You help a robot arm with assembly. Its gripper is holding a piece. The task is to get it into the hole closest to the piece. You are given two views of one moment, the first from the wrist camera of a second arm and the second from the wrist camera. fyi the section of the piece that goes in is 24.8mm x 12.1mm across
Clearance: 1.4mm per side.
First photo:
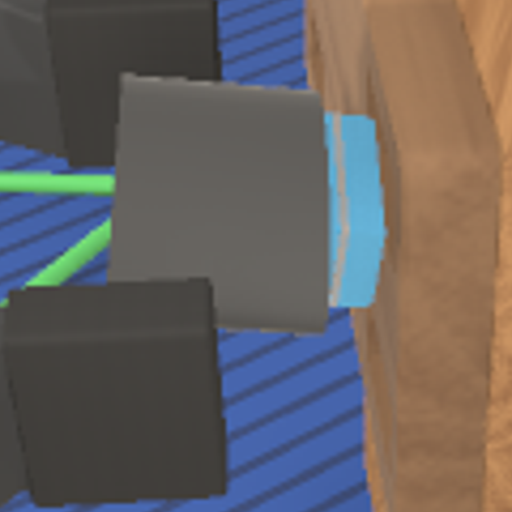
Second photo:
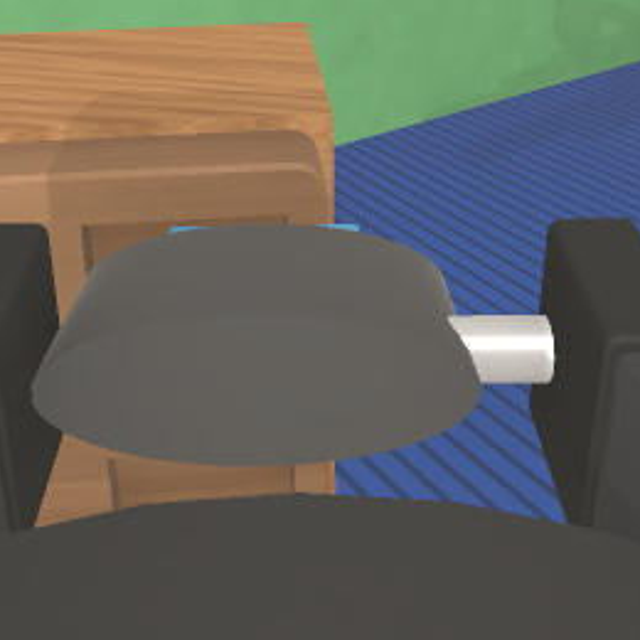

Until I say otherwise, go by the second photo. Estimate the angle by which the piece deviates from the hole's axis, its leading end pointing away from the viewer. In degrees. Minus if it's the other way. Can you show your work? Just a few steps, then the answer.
Leading end at (265, 265)
30 mm back along its center line: (257, 376)
If it were straight, that would be at (278, 407)
The difference has a component of 30.3 px toward the viewer
At about 7.8 px/mm, that's 30.3 / 7.8 = 3.9 mm
Its rear end leans asin(3.9 / 30) = 7° that way, so its leading end points away from the viewer
=> 7
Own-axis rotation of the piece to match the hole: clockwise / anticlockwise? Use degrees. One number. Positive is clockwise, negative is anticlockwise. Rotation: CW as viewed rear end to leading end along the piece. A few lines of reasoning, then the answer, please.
Across its leading end, its midline runs from (178, 266) to (353, 264)
Matched to the hole, that would run from (178, 267) to (353, 263)
So it's rolled about 1° clockwise
=> -1
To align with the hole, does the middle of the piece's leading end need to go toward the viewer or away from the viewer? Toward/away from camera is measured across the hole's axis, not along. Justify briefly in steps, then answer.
The second photo: leading end at (265, 265), hole at (187, 268)
The first photo: leading end at (373, 210), hole at (380, 167)
Let g be the gap along the axis, d the offset away from the second photo's camera, and s the offset to the right in the second photo
s ≈ 10.6 mm
In the second photo it looks -0.8 mm out along the axis: 0.5 g + 0.86 d - 0.07 s = -0.8
In the first photo it looks 1.3 mm out along the axis: 0.99 g + 0.07 d - 0.09 s = 1.3
Solving: g = 2.4 mm, d = -1.5 mm
=> Away
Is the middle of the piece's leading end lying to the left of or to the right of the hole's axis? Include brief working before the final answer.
Leading end at (265, 265), hole at (187, 268)
Gap along the axis ≈ 2.3 mm
Pushed straight in, it lands at (265, 256)
Its miss has a component of 77.4 px to the right
Scale that way ≈ 7.32 px/mm
Offset = 77.4 / 7.32 = 10.6 mm
=> Right
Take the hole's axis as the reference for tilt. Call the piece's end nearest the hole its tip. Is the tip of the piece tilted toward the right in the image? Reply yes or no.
yes
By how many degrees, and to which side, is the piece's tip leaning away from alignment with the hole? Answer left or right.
4 degrees, right
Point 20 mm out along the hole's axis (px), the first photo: (231, 178)
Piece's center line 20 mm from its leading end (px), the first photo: (219, 199)
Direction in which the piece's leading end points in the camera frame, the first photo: [0.99, 0.07, 0.15]
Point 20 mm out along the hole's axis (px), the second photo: (182, 354)
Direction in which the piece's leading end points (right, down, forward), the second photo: [0.00, -0.25, 0.97]
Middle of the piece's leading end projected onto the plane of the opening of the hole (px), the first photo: (391, 209)
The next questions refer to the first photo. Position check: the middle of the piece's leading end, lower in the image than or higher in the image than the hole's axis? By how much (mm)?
5.6 mm lower
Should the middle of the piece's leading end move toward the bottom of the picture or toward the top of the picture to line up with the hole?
Up
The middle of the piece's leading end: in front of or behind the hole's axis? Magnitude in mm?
9.1 mm in front
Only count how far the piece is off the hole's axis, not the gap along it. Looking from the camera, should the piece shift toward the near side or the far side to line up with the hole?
Far side
